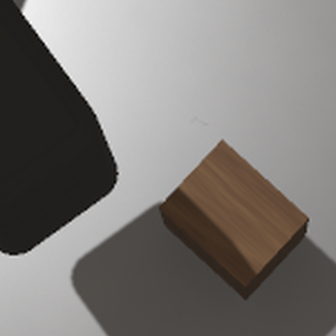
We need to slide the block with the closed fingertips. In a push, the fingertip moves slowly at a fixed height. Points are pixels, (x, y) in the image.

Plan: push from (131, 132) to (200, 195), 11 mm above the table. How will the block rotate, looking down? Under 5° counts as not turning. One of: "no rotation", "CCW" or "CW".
no rotation
